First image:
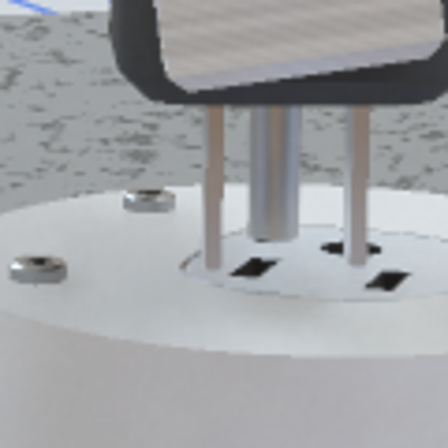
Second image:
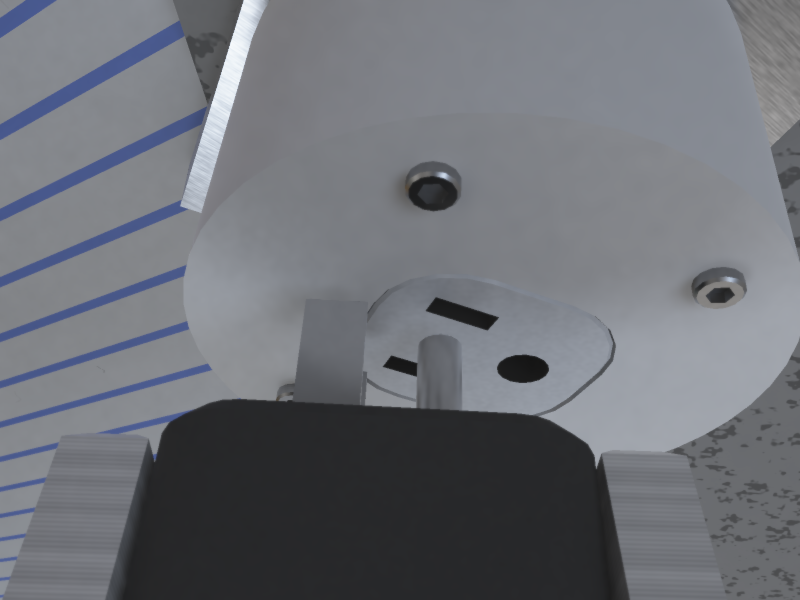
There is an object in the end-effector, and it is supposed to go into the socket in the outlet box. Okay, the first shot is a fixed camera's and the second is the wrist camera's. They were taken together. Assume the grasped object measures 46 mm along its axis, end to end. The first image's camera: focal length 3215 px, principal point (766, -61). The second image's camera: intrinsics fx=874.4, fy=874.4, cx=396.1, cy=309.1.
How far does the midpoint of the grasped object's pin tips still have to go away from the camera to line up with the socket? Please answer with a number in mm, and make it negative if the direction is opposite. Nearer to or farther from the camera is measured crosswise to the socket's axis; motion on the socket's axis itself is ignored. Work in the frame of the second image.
7
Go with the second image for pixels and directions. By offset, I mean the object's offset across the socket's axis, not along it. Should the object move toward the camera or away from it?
away
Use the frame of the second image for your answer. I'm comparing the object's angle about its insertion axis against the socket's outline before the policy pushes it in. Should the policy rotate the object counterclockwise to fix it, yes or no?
No.
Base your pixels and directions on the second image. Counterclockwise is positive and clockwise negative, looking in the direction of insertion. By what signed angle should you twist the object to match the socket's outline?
-21°
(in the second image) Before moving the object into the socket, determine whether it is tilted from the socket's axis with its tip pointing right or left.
left
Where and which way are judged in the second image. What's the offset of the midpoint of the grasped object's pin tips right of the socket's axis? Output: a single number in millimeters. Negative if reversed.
-10
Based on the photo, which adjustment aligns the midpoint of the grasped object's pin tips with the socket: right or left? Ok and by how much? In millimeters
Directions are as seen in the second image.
right, 10 mm
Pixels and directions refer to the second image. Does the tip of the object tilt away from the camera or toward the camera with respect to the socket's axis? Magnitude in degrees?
away, 1°
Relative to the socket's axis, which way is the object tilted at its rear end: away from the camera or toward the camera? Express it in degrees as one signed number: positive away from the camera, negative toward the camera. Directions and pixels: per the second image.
-1
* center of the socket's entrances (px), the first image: (335, 262)
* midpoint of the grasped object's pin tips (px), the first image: (278, 252)
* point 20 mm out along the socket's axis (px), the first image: (345, 53)
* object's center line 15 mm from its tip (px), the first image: (281, 88)
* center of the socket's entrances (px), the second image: (478, 355)
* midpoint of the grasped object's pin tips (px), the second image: (385, 341)
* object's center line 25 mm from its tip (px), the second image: (372, 564)
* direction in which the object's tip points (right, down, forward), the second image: [0.04, -0.79, 0.62]
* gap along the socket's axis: 3 mm
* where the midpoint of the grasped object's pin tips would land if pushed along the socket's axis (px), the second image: (388, 315)
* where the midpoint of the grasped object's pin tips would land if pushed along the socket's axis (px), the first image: (276, 289)
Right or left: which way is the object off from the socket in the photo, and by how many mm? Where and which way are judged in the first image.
Left, 5 mm
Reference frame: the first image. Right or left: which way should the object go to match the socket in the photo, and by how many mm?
Right, 5 mm
